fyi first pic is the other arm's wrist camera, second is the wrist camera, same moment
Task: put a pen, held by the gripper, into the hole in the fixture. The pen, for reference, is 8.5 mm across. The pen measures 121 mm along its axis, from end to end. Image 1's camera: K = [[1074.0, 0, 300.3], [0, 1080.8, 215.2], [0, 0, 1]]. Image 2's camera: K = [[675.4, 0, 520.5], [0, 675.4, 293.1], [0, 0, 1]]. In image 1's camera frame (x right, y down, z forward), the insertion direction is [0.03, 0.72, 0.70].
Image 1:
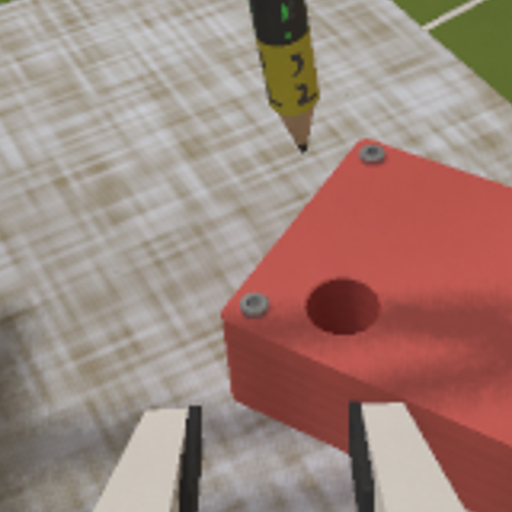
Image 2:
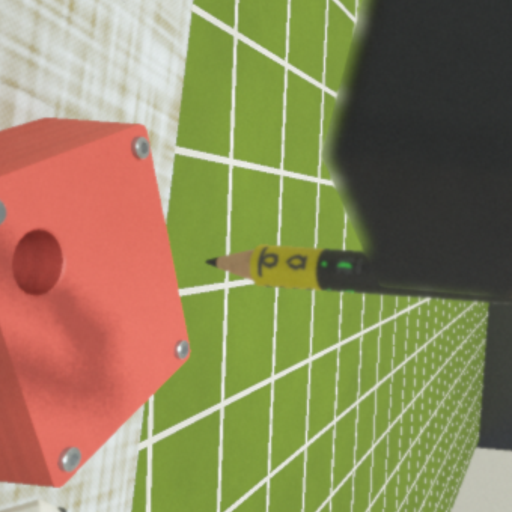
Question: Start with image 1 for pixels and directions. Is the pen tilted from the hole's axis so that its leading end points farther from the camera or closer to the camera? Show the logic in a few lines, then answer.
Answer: If it were straight, the pen would be seen about 49° from end-on
It's seen about 47° from end-on
Its back end leans 49 - 47 = 2° closer to the camera, so its leading end points farther from the camera
Final answer: Farther
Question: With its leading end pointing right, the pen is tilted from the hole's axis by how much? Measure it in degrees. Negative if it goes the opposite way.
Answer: 6
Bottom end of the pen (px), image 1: (303, 152)
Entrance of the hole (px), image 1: (343, 304)
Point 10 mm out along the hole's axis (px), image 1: (342, 269)
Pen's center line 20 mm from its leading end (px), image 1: (287, 59)
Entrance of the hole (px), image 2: (40, 262)
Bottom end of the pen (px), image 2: (206, 261)
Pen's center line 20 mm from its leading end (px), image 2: (297, 267)
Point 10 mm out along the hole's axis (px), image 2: (84, 266)
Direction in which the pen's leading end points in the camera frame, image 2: [-0.99, -0.07, 0.15]
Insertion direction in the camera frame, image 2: [-1.00, -0.08, 0.05]
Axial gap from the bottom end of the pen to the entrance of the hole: 40.0 mm
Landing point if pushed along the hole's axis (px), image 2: (21, 246)
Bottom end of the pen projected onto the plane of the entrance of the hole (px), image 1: (310, 307)
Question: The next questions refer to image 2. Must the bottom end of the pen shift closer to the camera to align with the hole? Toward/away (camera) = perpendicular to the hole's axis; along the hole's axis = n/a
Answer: No
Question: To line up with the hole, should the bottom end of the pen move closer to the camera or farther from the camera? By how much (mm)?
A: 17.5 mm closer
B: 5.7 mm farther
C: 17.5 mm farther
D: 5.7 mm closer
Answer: B
